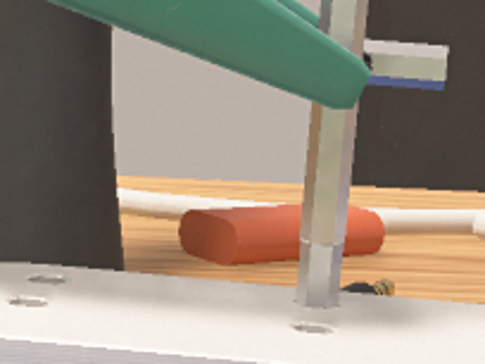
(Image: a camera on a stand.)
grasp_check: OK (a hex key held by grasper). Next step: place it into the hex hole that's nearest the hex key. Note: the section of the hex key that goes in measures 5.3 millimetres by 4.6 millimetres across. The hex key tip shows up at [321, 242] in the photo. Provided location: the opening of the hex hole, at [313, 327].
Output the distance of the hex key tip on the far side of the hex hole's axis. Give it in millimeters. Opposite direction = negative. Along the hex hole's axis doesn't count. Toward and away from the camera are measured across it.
-0.1

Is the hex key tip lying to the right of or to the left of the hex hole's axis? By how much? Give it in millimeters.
0.0 mm

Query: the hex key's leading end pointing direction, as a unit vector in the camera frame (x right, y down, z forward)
[-0.07, 0.97, 0.25]

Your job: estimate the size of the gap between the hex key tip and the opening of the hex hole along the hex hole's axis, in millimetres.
10.3 mm

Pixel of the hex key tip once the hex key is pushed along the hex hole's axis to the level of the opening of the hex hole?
[313, 327]
